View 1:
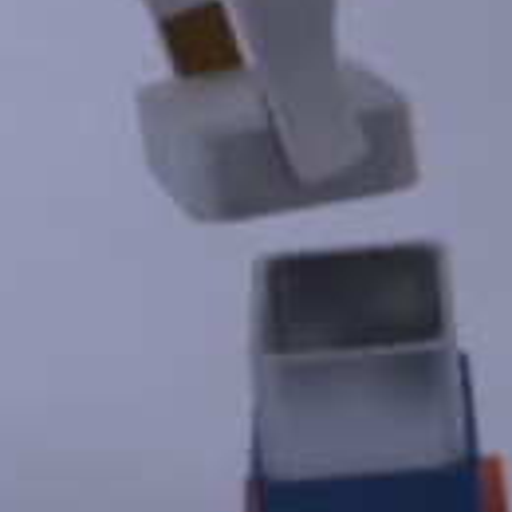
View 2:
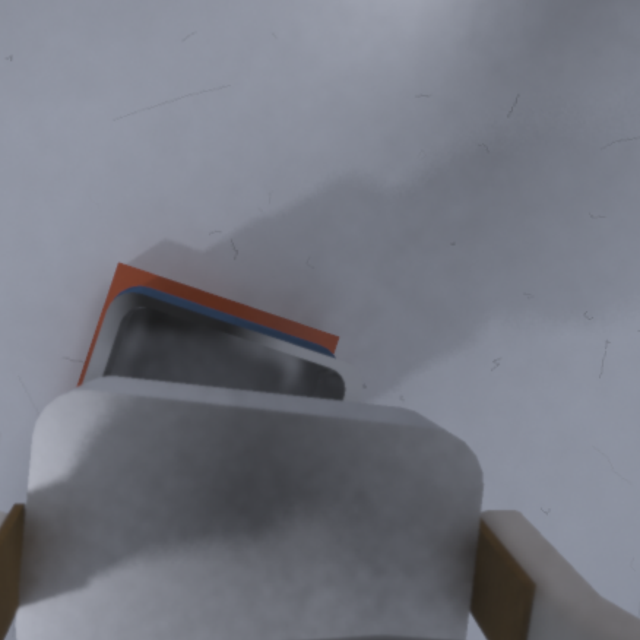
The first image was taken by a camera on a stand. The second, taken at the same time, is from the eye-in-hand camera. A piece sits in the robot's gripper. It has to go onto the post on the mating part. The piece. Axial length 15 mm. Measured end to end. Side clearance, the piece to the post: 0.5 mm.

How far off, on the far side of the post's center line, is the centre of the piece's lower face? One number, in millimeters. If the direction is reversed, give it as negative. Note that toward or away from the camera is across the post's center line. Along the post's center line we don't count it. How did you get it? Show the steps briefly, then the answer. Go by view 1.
Leading end at x=279, y=175, post at x=351, y=298
Gap along the axis ≈ 27.1 mm
Pushed straight on, it lands at x=294, y=314
Its miss has a component of 10.6 px closer to the camera
Scale that way ≈ 1.99 px/mm
Offset = 10.6 / 1.99 = 5.3 mm
=> -5.3
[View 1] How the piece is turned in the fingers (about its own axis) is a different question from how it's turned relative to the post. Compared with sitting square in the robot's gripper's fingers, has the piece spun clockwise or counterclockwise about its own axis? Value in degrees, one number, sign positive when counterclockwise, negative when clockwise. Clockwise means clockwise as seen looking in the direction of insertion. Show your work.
Across its leading end, its midline runs from x=168, y=194 to x=389, y=155
Square in the fingers, that would run from x=170, y=196 to x=386, y=153
So it's rolled about 6° clockwise
=> -6
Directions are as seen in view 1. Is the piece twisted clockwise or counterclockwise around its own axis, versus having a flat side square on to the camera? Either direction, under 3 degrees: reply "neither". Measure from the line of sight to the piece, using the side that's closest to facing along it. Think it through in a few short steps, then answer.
Across its leading end, its midline runs from x=168, y=194 to x=389, y=155
Square to the camera, that would run from x=166, y=190 to x=391, y=159
So it's rolled about 10° counterclockwise
=> counterclockwise
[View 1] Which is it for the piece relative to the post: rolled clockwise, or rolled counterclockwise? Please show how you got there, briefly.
Across its leading end, its midline runs from x=168, y=194 to x=389, y=155
Matched to the post, that would run from x=166, y=189 to x=392, y=160
So it's rolled about 13° counterclockwise
=> counterclockwise
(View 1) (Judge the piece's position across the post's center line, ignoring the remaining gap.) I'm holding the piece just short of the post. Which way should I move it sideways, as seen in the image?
Right.
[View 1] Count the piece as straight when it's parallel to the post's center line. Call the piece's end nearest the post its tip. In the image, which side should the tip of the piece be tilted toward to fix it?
Left
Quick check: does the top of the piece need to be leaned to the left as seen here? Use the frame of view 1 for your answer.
No.
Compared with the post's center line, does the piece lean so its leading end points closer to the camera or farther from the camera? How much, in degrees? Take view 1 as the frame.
7 degrees closer
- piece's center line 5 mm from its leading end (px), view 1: x=275, y=148
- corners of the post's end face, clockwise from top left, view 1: x=253, y=252, x=446, y=236, x=457, y=347, x=248, y=366
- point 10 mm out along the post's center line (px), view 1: x=346, y=247
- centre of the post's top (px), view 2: x=216, y=411
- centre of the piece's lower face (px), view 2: x=242, y=515
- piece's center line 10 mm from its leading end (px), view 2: x=242, y=542
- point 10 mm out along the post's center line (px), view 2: x=220, y=421
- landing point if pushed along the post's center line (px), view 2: x=226, y=466
